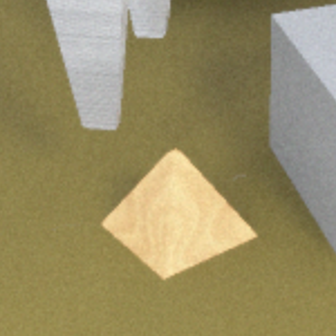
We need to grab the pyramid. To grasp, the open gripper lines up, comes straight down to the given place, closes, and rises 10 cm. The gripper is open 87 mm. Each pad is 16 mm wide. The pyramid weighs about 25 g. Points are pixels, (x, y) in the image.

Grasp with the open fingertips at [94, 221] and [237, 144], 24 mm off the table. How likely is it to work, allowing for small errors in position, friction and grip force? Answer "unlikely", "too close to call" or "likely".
too close to call
